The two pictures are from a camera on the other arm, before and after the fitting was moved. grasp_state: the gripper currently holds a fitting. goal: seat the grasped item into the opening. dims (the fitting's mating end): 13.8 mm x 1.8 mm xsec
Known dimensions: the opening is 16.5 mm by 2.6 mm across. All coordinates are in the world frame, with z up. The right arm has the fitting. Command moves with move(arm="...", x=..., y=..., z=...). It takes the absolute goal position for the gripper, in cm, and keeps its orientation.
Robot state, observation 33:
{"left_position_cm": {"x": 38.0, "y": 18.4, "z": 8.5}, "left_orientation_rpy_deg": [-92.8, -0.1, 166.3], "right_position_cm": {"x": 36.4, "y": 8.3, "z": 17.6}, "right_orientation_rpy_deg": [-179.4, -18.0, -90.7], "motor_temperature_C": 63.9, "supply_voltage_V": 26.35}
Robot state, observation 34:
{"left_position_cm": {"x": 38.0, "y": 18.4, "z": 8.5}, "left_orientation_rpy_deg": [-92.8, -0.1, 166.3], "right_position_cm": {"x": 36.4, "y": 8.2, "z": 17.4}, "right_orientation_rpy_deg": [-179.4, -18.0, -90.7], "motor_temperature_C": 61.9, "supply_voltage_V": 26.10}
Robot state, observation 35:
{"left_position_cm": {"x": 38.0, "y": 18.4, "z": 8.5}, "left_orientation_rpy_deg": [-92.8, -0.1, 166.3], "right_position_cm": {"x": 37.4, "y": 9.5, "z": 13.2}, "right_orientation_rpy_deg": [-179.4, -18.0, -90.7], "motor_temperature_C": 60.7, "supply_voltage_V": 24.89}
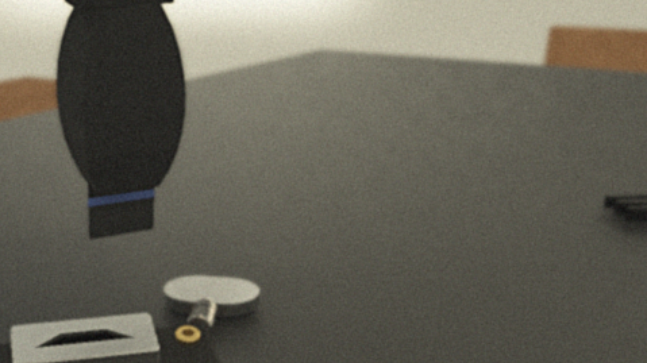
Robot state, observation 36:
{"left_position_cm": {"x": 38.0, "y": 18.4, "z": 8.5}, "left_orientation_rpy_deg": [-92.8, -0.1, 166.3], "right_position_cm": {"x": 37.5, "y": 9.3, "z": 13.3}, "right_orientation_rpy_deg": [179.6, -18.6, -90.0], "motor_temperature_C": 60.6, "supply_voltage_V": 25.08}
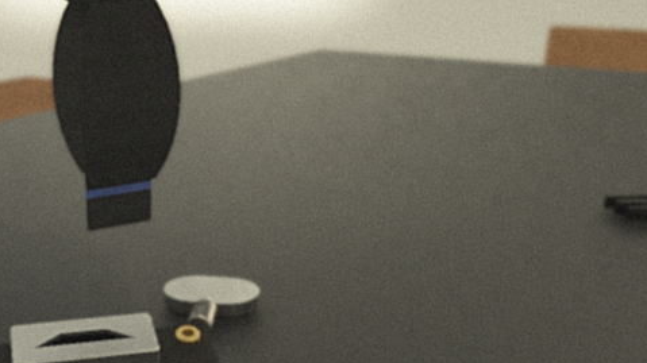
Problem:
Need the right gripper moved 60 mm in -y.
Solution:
move(arm="right", x=37.5, y=3.3, z=13.3)
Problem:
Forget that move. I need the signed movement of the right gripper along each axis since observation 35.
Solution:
{"x": 0.1, "y": -0.2, "z": 0.1}
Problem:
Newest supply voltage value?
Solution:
25.08 V
